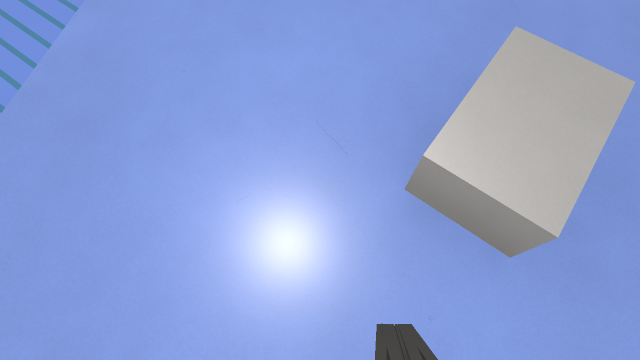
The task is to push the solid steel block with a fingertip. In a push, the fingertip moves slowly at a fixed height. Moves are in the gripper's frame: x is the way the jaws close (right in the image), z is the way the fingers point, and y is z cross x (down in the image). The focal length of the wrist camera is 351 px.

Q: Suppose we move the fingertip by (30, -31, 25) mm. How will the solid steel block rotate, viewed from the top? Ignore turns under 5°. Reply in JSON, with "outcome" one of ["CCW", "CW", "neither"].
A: {"outcome": "neither"}

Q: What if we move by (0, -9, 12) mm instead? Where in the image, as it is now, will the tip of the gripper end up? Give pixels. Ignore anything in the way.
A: (387, 271)

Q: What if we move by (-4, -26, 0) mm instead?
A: (379, 232)

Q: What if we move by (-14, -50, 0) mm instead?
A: (337, 128)
